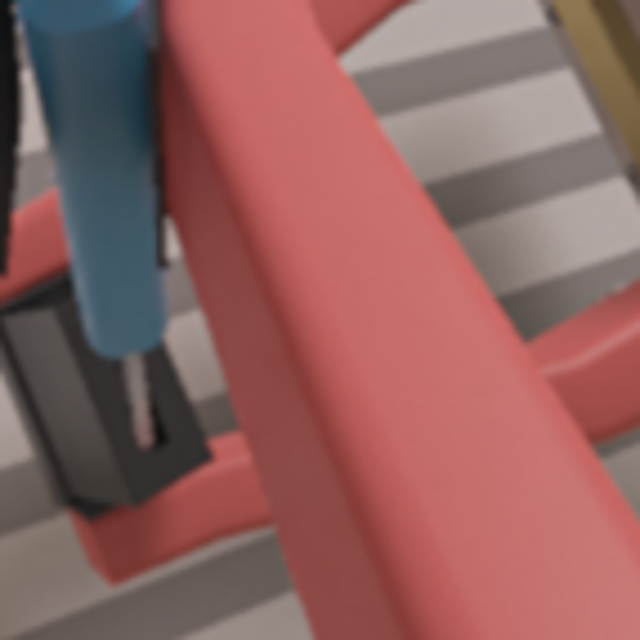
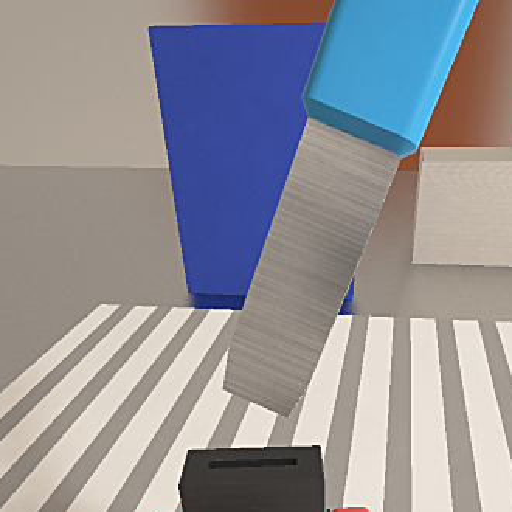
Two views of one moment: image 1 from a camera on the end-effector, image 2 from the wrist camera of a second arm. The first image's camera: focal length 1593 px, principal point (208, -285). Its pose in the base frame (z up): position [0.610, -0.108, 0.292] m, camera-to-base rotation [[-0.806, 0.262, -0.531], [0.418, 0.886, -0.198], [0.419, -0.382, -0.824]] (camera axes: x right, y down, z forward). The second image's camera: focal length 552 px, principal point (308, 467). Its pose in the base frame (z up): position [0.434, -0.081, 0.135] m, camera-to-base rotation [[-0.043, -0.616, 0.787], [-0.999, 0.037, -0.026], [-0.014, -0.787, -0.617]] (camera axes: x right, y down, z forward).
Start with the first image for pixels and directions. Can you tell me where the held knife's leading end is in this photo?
(132, 392)
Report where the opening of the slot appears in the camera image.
(136, 384)
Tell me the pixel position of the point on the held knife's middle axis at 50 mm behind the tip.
(112, 264)
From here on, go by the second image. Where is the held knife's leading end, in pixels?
(255, 403)
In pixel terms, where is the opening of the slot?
(253, 463)
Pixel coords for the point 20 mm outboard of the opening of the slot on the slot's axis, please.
(245, 373)
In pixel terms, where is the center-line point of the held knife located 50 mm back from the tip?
(354, 138)
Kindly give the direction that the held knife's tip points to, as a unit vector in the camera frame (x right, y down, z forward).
[-0.37, 0.87, 0.33]
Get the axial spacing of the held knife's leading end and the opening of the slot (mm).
11.6 mm
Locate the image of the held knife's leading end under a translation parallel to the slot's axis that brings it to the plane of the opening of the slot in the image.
(259, 452)
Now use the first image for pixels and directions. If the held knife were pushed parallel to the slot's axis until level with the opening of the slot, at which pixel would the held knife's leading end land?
(106, 391)
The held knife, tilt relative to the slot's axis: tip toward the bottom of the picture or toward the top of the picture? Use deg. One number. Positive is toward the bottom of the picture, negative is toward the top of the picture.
15
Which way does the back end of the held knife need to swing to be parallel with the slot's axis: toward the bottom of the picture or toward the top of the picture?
Down
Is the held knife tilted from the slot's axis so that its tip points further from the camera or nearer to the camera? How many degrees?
Further, 21°
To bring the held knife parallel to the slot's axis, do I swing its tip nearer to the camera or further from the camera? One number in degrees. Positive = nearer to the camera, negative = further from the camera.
21
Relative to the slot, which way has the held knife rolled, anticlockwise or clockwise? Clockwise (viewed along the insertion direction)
Clockwise
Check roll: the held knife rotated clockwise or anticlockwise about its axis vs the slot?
Clockwise
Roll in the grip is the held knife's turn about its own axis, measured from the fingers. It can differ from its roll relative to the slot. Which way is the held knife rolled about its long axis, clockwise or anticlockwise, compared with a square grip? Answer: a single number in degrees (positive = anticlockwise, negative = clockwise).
12
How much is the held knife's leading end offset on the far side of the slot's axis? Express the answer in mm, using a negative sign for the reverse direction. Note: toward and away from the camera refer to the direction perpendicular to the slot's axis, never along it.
-4.3
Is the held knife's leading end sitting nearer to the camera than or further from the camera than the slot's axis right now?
Nearer
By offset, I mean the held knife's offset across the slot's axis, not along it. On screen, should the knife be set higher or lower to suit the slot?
higher
